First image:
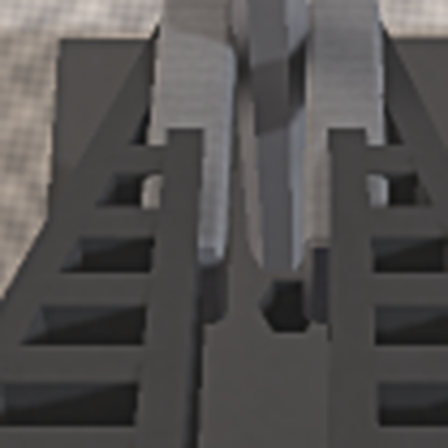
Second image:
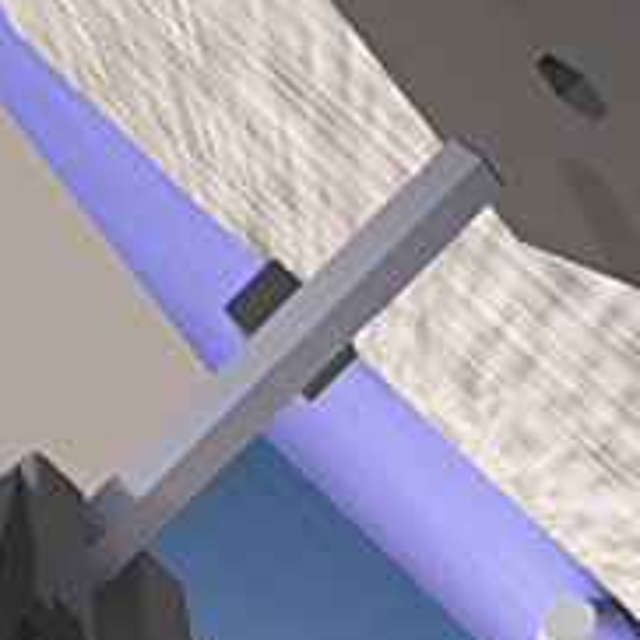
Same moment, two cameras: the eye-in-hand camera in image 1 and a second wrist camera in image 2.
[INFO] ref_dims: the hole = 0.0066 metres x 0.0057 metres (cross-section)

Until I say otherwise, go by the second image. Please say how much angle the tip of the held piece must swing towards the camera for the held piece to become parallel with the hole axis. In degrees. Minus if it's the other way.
0
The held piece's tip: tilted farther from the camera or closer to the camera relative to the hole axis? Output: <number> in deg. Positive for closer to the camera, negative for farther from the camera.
0
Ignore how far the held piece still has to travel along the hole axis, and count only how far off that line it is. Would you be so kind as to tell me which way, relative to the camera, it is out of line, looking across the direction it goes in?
Away from the camera
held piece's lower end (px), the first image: (279, 249)
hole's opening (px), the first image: (289, 305)
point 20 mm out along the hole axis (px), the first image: (286, 228)
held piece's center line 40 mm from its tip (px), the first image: (270, 58)
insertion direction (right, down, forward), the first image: [0.00, 0.49, 0.87]
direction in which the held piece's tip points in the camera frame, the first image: [0.00, 0.49, 0.87]
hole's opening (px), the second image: (572, 88)
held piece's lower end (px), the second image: (477, 164)
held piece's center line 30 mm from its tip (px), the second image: (169, 470)
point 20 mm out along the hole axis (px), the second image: (354, 303)
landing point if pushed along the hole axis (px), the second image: (551, 91)
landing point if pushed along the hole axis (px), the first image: (280, 274)
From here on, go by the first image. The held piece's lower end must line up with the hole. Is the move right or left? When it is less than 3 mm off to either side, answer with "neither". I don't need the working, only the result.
neither
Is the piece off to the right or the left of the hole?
It's off to the left.
